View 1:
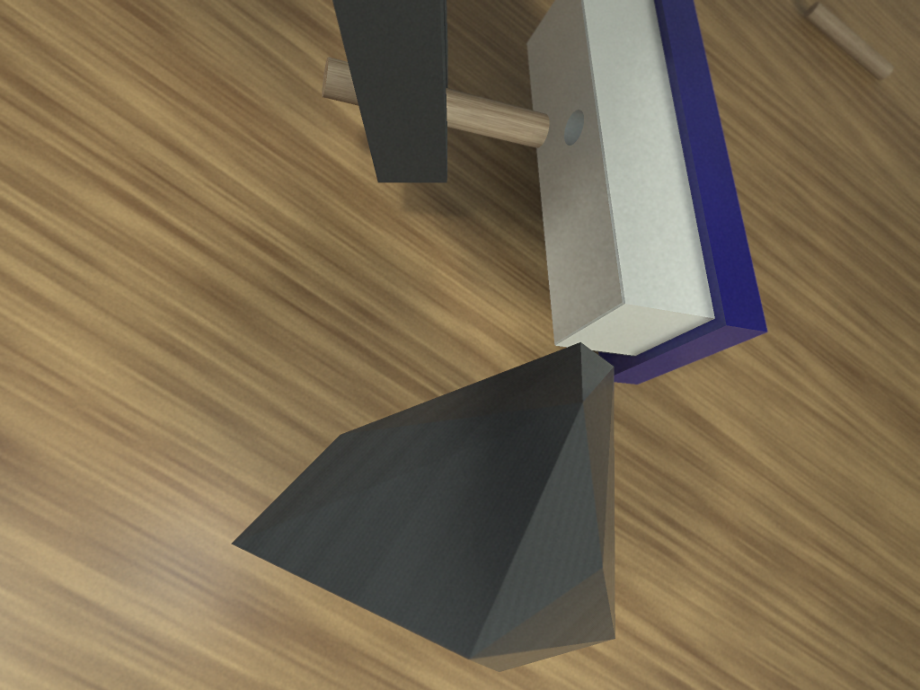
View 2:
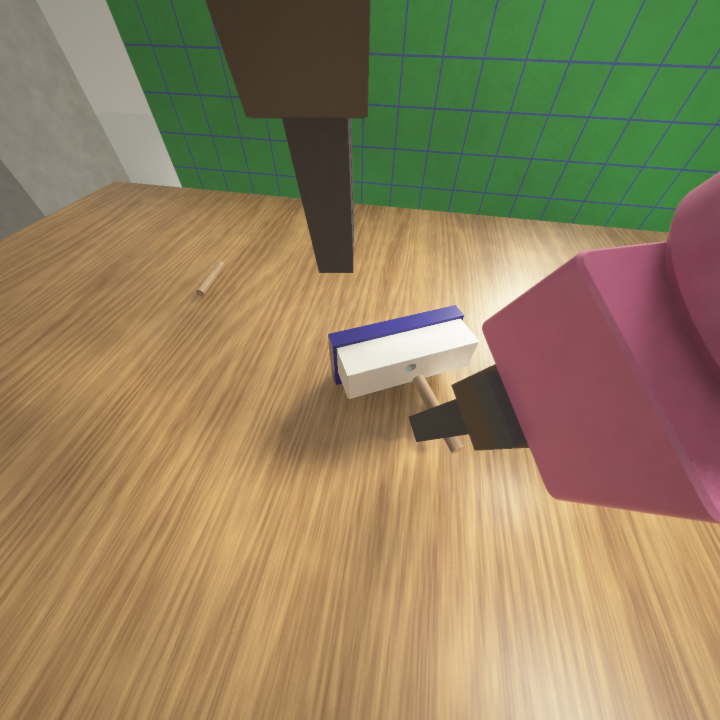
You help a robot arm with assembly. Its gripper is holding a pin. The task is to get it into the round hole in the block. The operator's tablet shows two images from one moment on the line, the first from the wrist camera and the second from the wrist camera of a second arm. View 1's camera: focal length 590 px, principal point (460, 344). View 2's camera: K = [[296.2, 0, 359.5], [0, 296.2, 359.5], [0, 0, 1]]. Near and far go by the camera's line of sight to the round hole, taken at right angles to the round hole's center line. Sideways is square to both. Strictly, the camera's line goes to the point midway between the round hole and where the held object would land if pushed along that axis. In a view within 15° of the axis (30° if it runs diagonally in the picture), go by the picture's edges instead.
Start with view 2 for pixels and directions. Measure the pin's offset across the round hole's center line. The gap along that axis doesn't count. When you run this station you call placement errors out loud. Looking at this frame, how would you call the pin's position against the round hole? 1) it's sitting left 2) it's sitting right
2
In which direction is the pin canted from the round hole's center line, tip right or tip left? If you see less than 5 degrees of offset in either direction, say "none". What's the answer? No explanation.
none
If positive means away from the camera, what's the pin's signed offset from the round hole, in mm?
+3 mm
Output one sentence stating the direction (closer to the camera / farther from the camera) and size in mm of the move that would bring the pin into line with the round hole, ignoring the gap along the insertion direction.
Move it 3 mm closer to the camera.
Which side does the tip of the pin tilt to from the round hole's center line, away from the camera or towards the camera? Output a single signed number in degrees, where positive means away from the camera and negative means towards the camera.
-2.2
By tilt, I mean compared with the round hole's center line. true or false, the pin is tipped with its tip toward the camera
true
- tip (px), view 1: (541, 131)
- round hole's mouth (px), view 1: (573, 127)
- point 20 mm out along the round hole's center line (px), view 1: (504, 107)
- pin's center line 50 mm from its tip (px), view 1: (342, 81)
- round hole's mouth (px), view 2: (410, 368)
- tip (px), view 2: (417, 378)
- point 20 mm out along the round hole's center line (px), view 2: (423, 390)
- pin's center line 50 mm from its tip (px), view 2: (454, 444)
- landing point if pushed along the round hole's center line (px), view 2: (412, 369)
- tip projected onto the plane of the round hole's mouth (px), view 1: (569, 139)
